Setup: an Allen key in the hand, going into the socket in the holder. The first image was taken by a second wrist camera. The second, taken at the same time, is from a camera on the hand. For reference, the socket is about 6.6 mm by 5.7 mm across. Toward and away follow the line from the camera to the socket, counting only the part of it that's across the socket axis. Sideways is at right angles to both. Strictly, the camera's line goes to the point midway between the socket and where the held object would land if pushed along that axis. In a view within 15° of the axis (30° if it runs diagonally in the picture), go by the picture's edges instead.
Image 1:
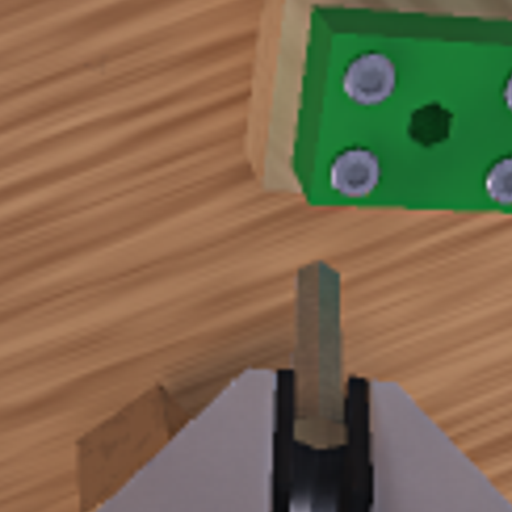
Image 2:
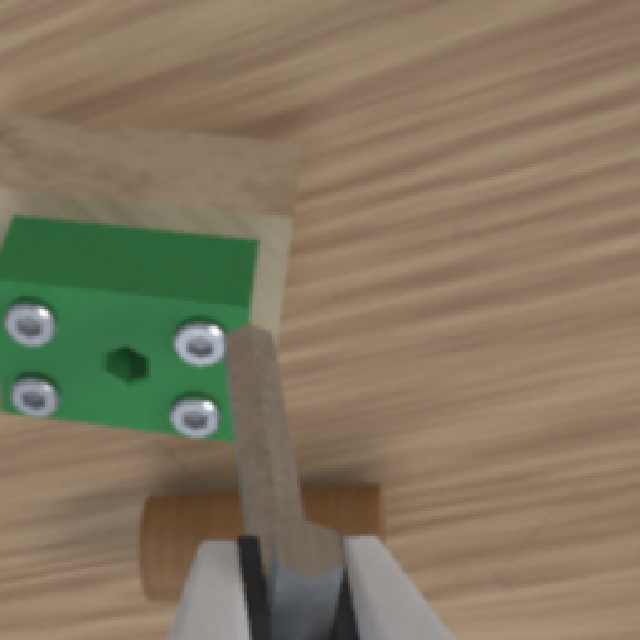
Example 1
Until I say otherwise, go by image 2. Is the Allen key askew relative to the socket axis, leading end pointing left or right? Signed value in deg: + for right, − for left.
-11

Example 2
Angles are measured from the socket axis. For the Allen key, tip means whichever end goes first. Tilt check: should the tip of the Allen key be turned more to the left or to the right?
right

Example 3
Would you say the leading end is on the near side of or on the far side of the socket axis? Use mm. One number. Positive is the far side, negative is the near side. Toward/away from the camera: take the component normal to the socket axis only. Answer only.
-19.2

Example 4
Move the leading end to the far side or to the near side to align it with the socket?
Far side

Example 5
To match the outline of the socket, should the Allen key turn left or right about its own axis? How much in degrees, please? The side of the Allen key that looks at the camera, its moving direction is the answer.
1 degree right

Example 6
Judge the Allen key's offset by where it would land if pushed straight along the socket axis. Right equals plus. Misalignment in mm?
14.0 mm

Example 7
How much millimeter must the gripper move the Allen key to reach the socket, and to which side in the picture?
14.0 mm to the left
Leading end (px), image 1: (317, 280)
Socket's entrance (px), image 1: (431, 125)
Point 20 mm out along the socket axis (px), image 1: (476, 182)
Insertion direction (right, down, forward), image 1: [-0.17, -0.44, 0.88]
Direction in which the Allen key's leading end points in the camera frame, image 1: [0.03, -0.42, 0.91]
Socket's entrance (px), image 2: (125, 366)
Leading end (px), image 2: (247, 342)
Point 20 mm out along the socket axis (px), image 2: (98, 477)
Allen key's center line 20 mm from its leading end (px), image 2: (267, 474)
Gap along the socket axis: 12.5 mm
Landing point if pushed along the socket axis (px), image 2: (258, 273)
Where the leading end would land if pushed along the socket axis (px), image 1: (299, 239)

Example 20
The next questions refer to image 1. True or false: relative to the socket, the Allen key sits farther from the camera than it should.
True
